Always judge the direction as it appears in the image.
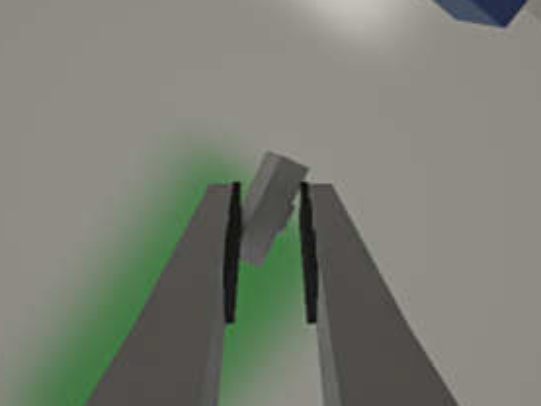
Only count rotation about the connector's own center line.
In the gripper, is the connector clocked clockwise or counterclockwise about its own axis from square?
clockwise
